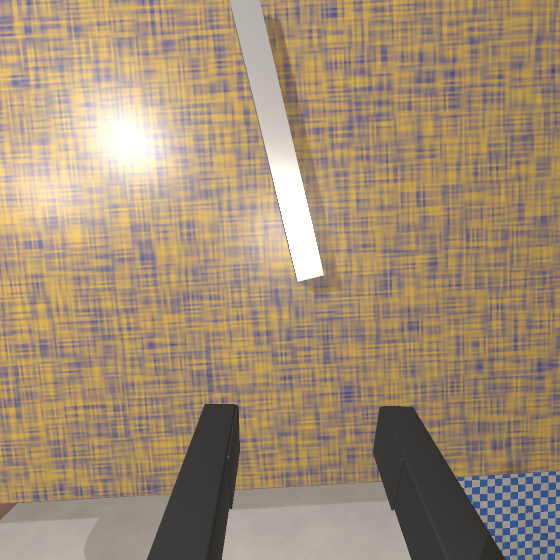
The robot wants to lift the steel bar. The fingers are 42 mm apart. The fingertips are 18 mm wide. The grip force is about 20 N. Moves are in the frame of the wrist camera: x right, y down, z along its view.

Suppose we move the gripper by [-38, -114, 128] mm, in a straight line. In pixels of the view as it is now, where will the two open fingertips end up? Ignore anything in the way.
[207, 182] and [267, 183]

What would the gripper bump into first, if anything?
The steel bar
